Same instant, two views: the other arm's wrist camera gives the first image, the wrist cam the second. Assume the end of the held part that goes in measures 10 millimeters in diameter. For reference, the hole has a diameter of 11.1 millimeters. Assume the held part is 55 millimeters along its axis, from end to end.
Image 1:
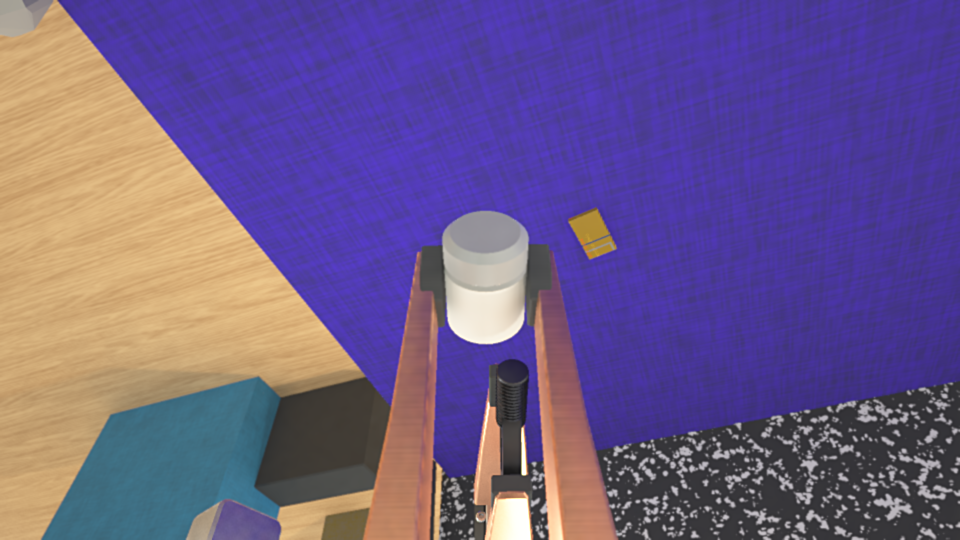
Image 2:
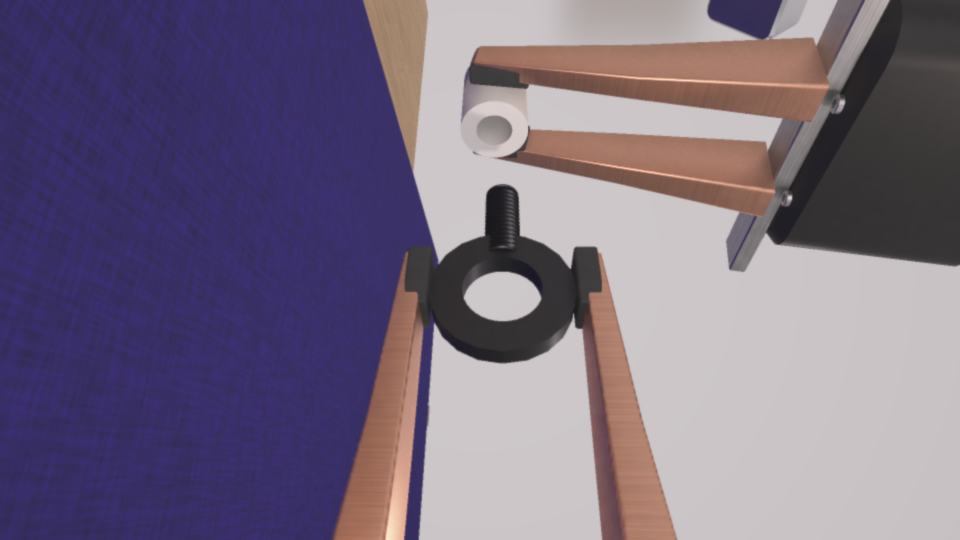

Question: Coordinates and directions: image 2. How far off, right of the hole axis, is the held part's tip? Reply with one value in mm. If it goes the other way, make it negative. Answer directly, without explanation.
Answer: 2.5
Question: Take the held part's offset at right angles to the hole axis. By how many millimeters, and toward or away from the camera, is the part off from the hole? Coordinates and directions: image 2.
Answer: 7.8 mm away from the camera.
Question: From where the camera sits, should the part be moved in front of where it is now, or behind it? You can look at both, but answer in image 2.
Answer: in front
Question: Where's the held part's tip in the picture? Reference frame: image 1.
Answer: (512, 370)
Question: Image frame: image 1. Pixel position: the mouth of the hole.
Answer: (485, 315)
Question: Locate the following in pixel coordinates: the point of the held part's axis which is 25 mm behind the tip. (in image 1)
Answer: (510, 420)
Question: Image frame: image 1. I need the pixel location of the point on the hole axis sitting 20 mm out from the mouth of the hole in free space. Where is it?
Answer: (486, 362)
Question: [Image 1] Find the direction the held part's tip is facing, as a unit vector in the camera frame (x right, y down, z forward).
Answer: [-0.01, -0.76, -0.65]
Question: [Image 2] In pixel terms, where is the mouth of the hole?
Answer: (494, 130)
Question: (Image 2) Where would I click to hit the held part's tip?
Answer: (502, 195)
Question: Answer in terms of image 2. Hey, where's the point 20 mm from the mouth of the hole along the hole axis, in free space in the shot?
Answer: (493, 173)
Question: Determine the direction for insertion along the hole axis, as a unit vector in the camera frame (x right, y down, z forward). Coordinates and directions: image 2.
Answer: [0.02, -0.77, 0.64]
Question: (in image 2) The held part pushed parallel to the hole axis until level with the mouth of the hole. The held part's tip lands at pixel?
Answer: (502, 150)
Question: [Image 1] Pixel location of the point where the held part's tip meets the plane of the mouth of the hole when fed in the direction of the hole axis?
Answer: (514, 321)
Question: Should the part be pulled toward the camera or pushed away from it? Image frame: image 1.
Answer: pushed
